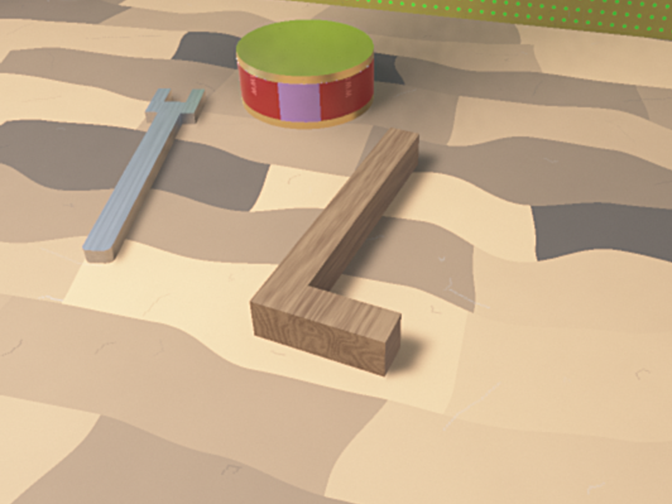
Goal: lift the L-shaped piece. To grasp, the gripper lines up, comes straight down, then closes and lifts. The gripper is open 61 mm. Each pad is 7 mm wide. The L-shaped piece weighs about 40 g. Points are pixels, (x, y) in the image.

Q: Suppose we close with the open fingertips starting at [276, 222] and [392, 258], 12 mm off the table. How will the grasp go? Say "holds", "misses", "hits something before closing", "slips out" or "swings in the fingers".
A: holds
